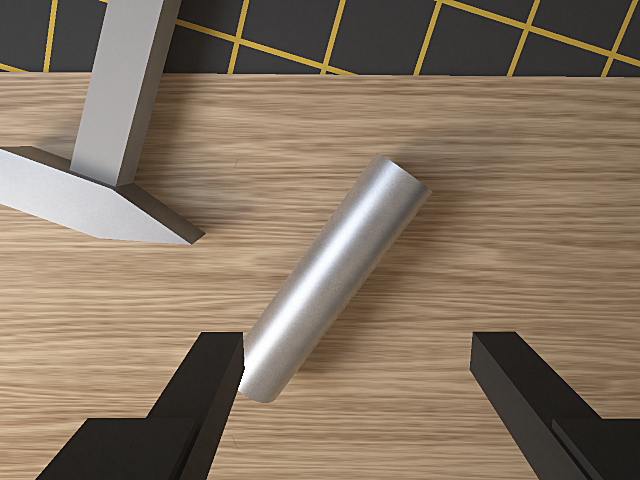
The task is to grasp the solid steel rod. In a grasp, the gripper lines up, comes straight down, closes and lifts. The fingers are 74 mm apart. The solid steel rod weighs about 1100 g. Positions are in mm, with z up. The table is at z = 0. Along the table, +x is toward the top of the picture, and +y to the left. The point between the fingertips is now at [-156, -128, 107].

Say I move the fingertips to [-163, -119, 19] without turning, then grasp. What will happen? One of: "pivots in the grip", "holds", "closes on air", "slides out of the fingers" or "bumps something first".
slides out of the fingers

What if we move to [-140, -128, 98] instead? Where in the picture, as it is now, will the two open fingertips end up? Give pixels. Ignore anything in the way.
[247, 293] and [465, 292]

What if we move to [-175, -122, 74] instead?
[246, 352] and [424, 352]

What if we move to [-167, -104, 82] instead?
[197, 343] and [386, 343]

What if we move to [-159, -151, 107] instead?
[313, 357] and [539, 357]

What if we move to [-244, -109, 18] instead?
[247, 412] and [374, 412]

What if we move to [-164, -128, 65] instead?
[263, 319] and [435, 318]

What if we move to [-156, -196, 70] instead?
[424, 307] and [605, 307]
